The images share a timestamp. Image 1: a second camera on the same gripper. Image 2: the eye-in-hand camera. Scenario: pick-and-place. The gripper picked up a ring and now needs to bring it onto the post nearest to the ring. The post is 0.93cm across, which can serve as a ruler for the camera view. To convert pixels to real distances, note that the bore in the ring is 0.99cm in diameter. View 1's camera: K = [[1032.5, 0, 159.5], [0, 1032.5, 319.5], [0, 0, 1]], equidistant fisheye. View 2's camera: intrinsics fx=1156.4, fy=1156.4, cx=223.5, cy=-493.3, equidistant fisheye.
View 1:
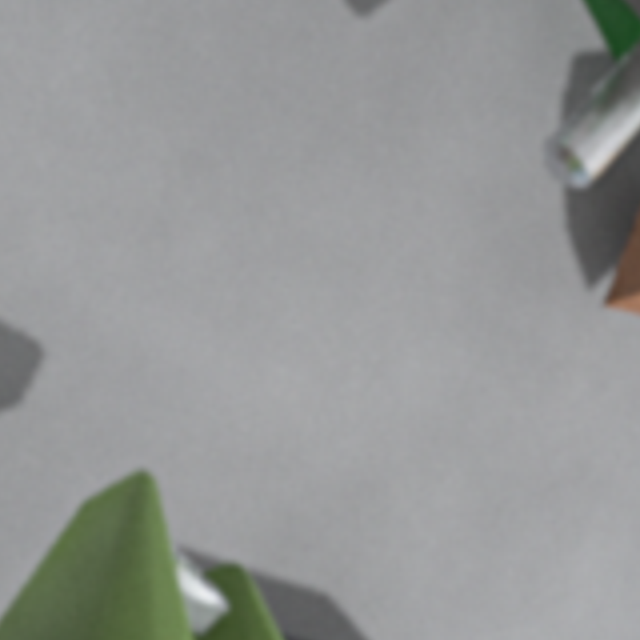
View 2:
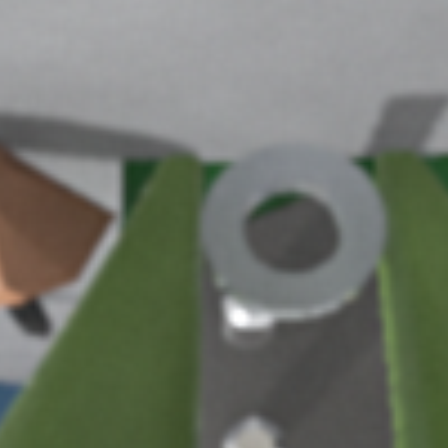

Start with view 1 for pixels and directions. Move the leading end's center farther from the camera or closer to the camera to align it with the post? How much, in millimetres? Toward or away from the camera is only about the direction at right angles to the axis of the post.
Farther, 4 mm

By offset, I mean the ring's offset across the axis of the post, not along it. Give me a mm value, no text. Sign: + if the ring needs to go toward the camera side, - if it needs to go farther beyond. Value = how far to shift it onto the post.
-4

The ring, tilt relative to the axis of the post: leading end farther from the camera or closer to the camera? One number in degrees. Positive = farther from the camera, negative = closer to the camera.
0
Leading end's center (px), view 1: (182, 559)
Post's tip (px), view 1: (559, 171)
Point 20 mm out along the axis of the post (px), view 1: (474, 261)
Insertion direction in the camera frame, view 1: [0.72, -0.69, 0.08]
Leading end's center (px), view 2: (291, 235)
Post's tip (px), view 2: (253, 299)
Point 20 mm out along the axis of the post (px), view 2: (256, 282)
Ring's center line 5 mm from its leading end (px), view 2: (293, 226)
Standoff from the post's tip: 79 mm
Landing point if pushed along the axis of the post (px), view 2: (265, 322)
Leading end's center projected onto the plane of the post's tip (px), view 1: (571, 165)
